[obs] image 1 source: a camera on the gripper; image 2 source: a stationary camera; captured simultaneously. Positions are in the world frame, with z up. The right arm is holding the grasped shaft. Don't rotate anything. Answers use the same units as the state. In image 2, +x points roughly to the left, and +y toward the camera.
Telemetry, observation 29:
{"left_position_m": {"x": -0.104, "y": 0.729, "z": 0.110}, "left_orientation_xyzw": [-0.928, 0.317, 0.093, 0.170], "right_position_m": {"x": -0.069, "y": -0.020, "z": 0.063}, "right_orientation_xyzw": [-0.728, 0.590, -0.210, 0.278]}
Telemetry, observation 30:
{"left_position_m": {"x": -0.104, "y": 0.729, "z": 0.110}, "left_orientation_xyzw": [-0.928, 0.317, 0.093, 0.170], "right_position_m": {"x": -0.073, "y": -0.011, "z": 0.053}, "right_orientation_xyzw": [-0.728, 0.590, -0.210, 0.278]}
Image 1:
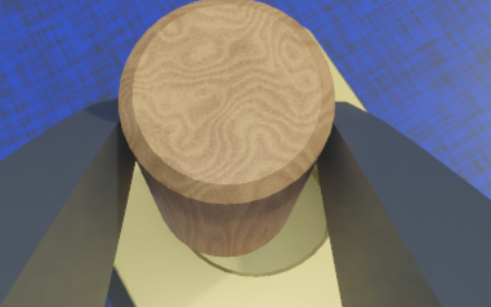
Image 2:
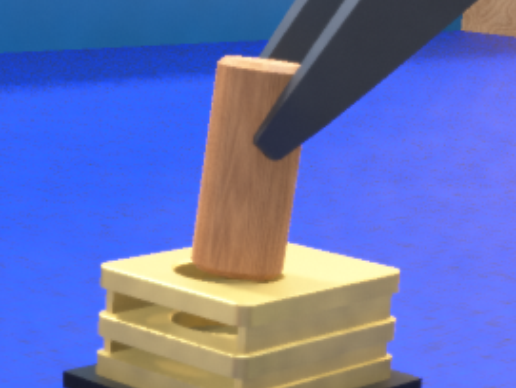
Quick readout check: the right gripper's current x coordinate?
-0.073 m

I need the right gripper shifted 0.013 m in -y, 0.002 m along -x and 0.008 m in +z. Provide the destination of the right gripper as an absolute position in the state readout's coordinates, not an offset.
{"x": -0.075, "y": -0.024, "z": 0.061}

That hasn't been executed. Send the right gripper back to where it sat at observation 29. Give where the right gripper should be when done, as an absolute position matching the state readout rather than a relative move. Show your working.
Now at {"x": -0.073, "y": -0.011, "z": 0.053}
Move by {"x": 0.004, "y": -0.009, "z": 0.010}
x: -0.073 + 0.004 = -0.069
y: -0.011 - 0.009 = -0.020
z: 0.053 + 0.010 = 0.063
=> {"x": -0.069, "y": -0.020, "z": 0.063}
